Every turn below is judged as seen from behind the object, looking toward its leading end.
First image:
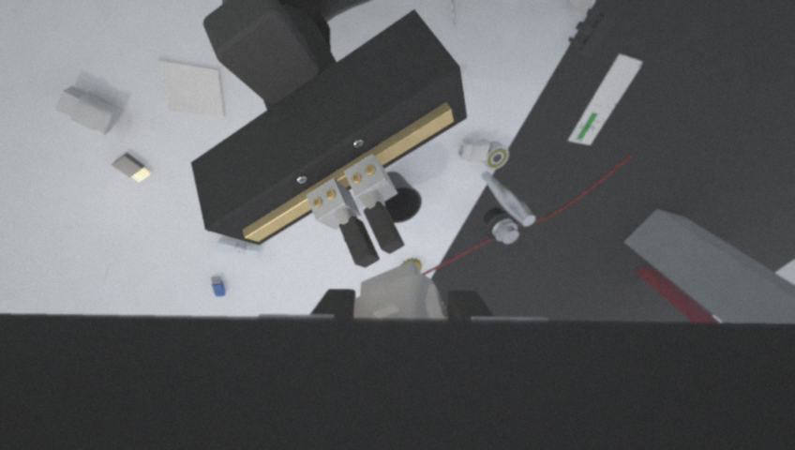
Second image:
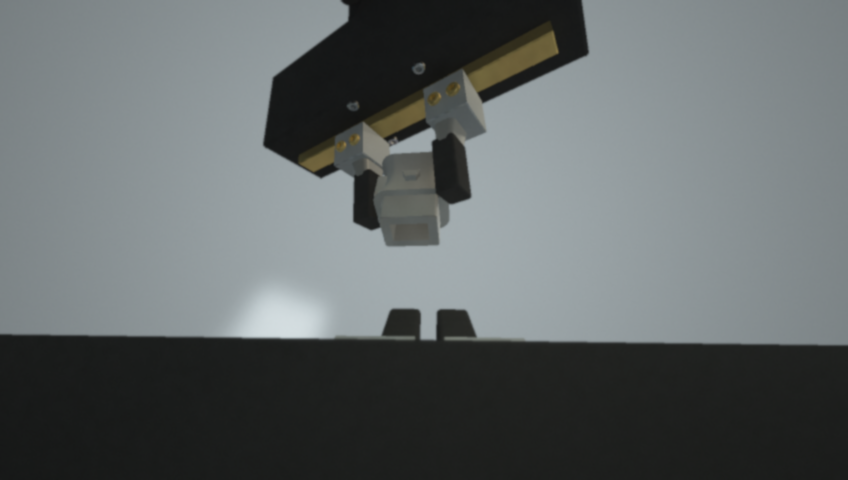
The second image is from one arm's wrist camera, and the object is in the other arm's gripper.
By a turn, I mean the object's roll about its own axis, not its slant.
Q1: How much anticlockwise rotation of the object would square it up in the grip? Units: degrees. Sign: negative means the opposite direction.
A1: -25
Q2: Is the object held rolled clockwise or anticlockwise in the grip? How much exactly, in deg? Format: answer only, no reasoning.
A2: anticlockwise, 25°
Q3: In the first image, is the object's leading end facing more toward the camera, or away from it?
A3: away
